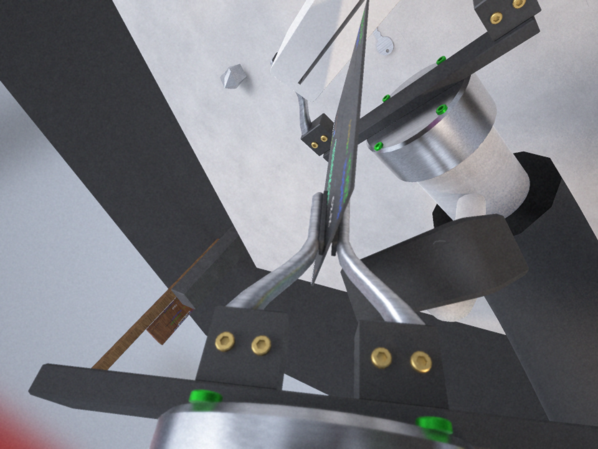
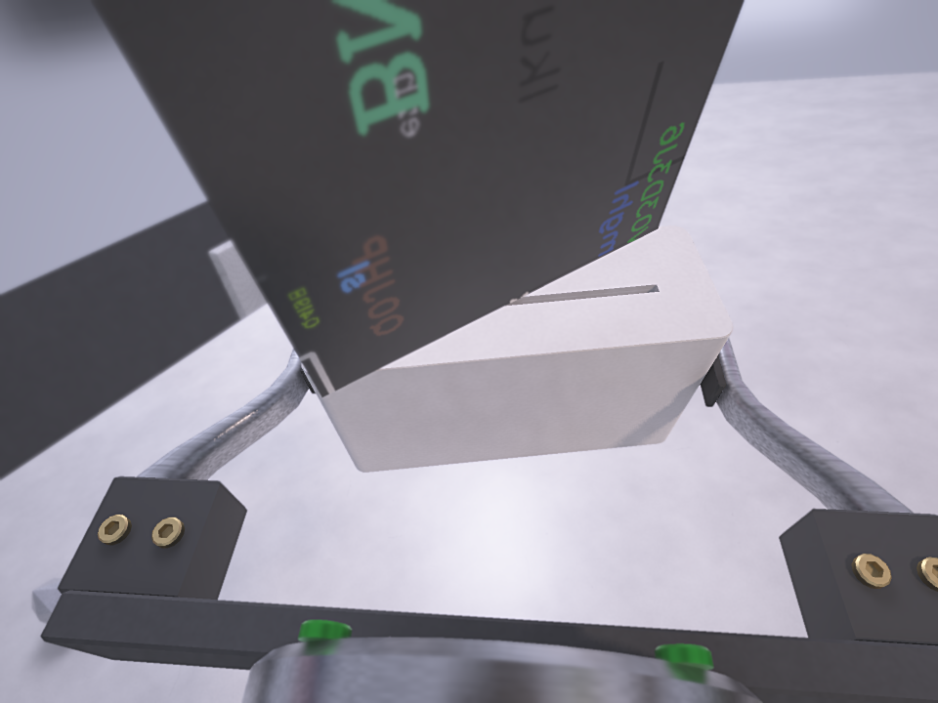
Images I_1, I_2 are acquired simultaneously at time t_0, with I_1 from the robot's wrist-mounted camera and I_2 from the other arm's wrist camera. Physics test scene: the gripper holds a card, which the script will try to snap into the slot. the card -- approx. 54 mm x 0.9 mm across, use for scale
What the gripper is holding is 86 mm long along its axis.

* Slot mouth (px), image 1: [333, 38]
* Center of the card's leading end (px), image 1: [348, 70]
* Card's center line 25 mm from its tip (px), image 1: [344, 108]
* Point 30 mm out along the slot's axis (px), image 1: [322, 77]
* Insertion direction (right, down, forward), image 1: [0.20, -0.80, 0.56]
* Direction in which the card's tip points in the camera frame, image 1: [0.15, -0.82, 0.55]
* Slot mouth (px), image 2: [497, 302]
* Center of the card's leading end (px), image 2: [504, 304]
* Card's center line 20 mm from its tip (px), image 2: [509, 188]
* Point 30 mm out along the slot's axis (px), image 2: [499, 142]
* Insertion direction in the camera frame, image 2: [0.04, 0.58, 0.82]
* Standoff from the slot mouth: 12 mm
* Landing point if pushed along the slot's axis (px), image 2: [502, 355]
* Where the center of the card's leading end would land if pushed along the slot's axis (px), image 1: [352, 55]
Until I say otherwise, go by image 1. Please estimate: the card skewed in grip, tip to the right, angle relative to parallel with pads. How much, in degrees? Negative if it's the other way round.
+3
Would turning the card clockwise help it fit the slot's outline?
Yes.
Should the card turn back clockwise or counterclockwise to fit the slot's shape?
clockwise
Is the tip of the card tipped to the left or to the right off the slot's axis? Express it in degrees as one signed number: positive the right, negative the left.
-3
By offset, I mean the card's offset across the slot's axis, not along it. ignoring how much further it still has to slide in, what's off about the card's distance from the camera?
it's too far
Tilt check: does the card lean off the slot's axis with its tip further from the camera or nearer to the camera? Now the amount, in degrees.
1° nearer
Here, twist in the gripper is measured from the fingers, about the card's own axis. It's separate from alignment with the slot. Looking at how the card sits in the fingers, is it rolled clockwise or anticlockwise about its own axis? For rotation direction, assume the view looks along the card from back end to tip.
Clockwise
